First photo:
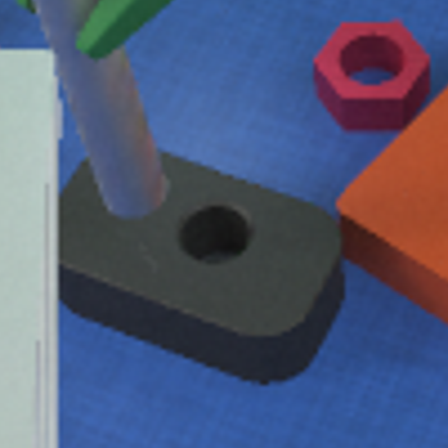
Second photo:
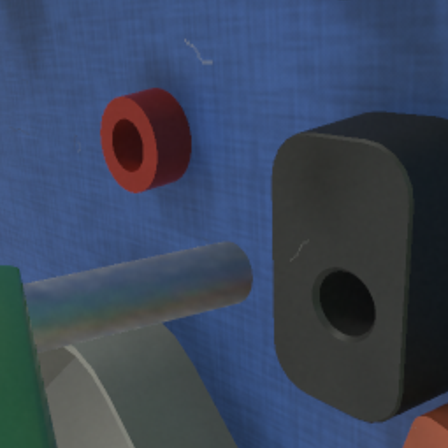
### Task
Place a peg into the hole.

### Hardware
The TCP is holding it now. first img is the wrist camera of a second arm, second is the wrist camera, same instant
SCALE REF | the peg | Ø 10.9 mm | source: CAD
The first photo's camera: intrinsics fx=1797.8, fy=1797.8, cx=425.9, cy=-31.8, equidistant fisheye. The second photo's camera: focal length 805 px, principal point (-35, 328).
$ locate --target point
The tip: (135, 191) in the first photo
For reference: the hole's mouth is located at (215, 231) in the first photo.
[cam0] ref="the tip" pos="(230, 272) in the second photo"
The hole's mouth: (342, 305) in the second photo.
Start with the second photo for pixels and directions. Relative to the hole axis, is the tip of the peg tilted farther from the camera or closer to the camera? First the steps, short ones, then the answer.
If it were straight, the peg would be seen about 53° from end-on
It's seen about 51° from end-on
Its rear end leans 53 - 51 = 2° closer to the camera, so its tip points farther from the camera
=> Farther

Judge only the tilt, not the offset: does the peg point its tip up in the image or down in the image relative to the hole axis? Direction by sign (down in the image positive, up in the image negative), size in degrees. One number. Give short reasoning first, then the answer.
Tip at (230, 272)
30 mm back along its center line: (78, 307)
If it were straight, that would be at (80, 326)
The difference has a component of 18.1 px up in the image
At about 6.32 px/mm, that's 18.1 / 6.32 = 2.9 mm
Its rear end leans asin(2.9 / 30) = 6° that way, so its tip points down in the image
=> 6

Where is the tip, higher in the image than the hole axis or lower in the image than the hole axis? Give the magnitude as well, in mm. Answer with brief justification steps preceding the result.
Tip at (230, 272), hole at (342, 305)
Gap along the axis ≈ 16.8 mm
Pushed straight in, it lands at (305, 245)
Its miss has a component of 69.0 px up in the image
Scale that way ≈ 5.75 px/mm
Offset = 69.0 / 5.75 = 12.0 mm
=> 12.0 mm higher

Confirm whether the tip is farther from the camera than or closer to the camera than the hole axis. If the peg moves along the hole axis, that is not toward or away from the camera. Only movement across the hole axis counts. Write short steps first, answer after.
The second photo: tip at (230, 272), hole at (342, 305)
The first photo: tip at (135, 191), hole at (215, 231)
Let g be the gap along the axis, d the offset away from the second photo's camera, and s the offset downward in the second photo
s ≈ -12.0 mm
In the second photo it looks 13.7 mm out along the axis: 0.74 g + 0.67 d + 0.04 s = 13.7
In the first photo it looks 8.1 mm out along the axis: 0.58 g - 0.81 d - 0.03 s = 8.1
Solving: g = 16.9 mm, d = 2.5 mm
=> Farther
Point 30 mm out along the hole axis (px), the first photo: (200, 121)
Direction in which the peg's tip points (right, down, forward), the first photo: [0.09, 0.71, 0.69]
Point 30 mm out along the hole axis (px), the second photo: (202, 361)
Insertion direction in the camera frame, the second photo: [0.90, -0.31, 0.31]
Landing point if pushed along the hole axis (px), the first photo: (146, 250)

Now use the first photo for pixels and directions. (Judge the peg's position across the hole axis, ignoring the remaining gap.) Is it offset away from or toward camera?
Toward

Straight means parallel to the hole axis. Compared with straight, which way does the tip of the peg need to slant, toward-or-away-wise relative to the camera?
Away from the camera
